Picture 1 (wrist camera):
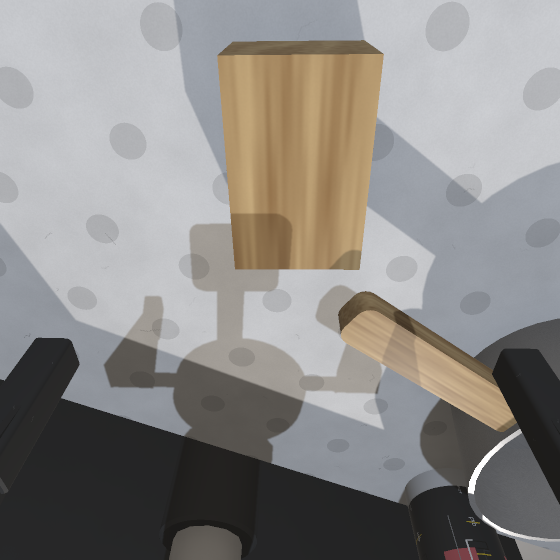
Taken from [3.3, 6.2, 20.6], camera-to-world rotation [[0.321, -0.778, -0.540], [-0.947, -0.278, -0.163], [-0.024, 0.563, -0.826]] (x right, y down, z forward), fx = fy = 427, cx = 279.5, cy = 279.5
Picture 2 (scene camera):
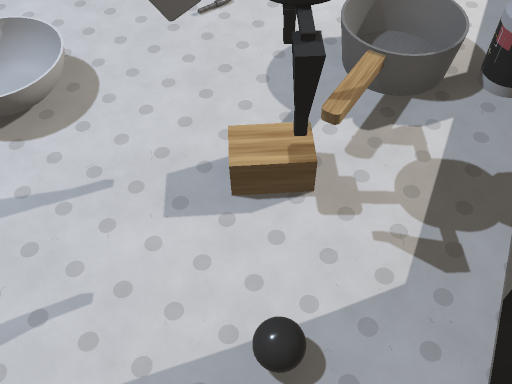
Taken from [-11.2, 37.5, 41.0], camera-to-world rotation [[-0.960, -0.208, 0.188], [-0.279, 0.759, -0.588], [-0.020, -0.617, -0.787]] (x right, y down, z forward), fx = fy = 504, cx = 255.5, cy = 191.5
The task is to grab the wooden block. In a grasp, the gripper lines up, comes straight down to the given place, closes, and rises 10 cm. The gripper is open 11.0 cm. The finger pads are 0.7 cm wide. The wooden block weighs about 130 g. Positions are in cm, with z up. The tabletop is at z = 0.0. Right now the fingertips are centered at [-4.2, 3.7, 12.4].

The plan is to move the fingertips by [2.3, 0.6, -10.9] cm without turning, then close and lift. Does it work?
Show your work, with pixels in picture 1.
Open fingertips: [168, 140] and [417, 144]
Their height above the table: 1.5 cm
Way in: clear.
The fingers overlap it by 3.1 cm from their tips.
Width at the pads: 5.4 cm
Once gripped, the pads press on it head-on.
Weight: about 130 g
Center of mass: [297, 158], 0.6 cm horizontally from the middle of where it's gripped
The pads can hold that.
Answer: Yes.

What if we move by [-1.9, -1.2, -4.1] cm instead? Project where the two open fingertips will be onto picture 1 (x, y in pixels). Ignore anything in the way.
[151, 318] and [448, 324]

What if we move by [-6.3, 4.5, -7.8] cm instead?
[41, 304] and [270, 309]

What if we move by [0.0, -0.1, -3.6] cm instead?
[123, 276] and [454, 283]

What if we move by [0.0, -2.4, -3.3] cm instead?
[189, 301] and [518, 308]
